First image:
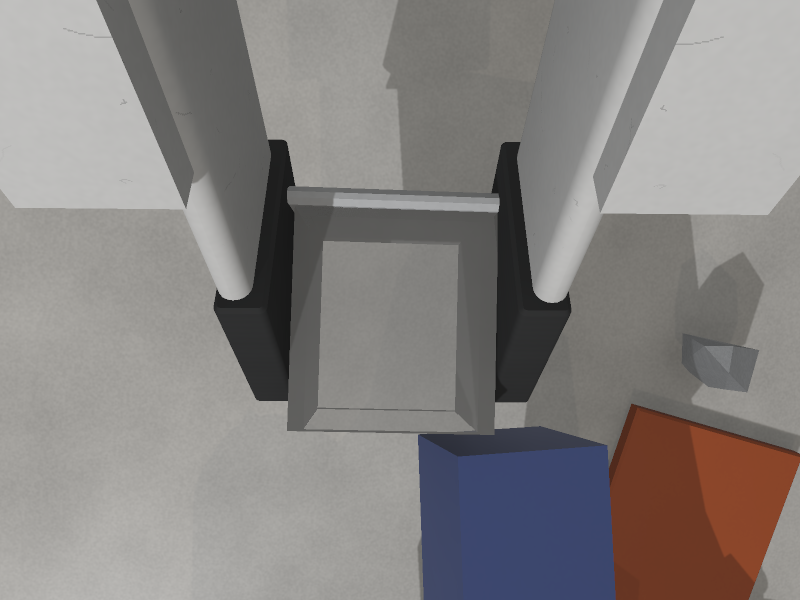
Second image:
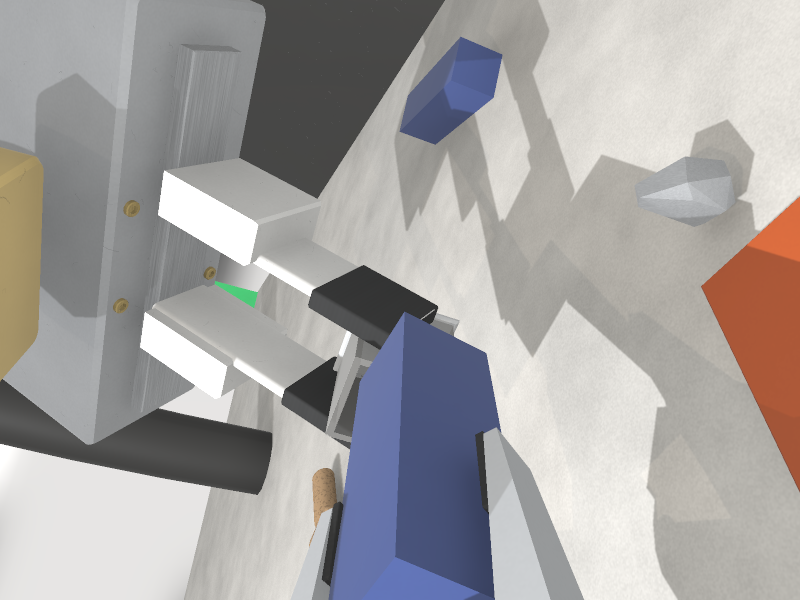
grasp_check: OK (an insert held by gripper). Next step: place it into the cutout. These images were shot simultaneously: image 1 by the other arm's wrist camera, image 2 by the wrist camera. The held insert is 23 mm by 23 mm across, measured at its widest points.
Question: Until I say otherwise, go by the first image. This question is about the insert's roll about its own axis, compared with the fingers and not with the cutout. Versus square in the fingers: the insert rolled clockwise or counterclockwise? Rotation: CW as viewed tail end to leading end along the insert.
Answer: Counterclockwise
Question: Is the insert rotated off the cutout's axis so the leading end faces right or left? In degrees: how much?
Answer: Left, 3.4 degrees
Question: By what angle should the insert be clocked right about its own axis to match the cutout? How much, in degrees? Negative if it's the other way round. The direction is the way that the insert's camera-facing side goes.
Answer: -9.8
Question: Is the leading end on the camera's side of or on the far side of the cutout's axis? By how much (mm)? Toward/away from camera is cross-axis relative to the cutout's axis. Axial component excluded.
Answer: Far side, 4.6 mm
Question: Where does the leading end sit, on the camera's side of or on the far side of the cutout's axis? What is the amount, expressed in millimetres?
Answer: Far side, 4.6 mm
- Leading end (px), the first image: (504, 439)
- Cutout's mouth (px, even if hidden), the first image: (388, 419)
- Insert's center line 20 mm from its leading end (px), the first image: (510, 566)
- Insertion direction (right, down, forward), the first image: [0.03, -1.00, 0.05]
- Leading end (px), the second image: (422, 367)
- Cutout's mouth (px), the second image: (389, 412)
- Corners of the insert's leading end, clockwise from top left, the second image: (404, 311), (486, 353), (438, 419), (359, 381)
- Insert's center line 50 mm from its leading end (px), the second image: (424, 518)
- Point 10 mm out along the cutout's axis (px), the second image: (387, 437)
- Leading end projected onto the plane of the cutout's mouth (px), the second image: (422, 360)
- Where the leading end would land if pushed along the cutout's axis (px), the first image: (505, 419)
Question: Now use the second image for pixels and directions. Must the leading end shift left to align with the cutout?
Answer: Yes
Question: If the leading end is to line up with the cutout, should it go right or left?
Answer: Left
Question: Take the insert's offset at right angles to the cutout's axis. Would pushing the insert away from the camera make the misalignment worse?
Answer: No
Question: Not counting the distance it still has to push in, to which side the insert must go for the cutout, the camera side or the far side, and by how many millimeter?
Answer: To the far side, 17.2 mm.
